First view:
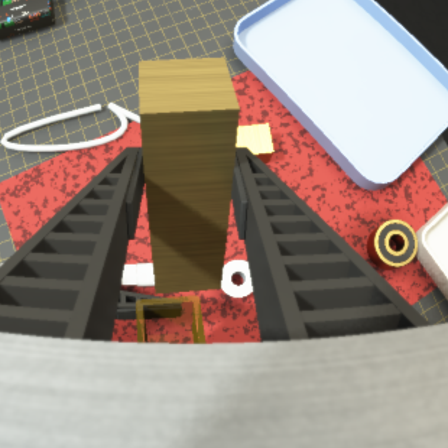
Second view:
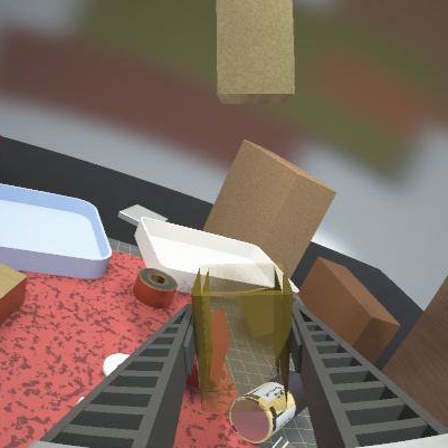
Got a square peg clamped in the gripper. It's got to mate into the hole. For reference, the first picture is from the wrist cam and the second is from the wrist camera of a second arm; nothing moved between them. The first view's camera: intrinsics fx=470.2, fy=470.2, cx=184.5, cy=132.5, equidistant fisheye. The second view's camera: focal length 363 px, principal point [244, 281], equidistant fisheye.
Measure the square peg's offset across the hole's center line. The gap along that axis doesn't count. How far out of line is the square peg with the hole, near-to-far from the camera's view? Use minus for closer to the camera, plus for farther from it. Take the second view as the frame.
+7.4 mm

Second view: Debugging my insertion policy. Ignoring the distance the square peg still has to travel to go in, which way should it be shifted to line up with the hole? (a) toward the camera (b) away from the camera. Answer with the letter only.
a

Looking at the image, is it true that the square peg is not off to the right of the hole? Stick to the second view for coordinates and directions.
No
